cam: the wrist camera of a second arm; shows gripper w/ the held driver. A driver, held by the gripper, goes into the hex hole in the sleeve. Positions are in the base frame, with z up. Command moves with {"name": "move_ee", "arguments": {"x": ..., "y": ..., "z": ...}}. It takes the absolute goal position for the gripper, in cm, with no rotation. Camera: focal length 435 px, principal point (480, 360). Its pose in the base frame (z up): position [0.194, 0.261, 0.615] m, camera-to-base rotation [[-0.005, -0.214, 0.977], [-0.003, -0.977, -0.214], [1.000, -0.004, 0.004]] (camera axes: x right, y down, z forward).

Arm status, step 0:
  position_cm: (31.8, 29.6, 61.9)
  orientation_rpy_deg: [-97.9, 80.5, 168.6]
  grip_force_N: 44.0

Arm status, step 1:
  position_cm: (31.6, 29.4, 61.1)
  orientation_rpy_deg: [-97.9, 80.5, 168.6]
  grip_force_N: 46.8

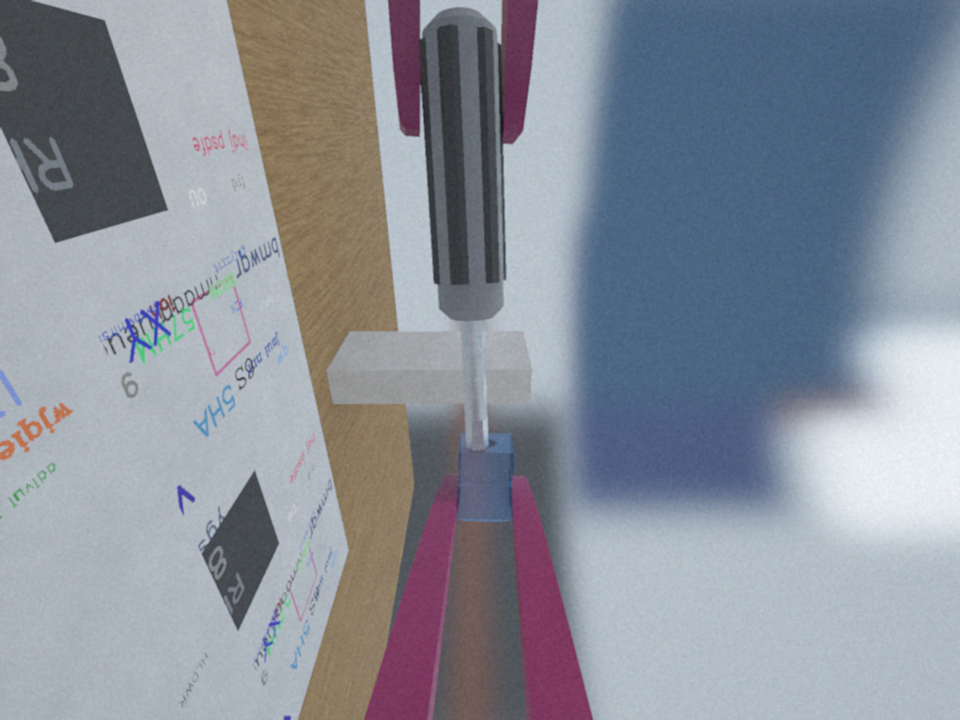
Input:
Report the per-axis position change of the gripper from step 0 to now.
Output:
(-0.2, -0.2, -0.8)
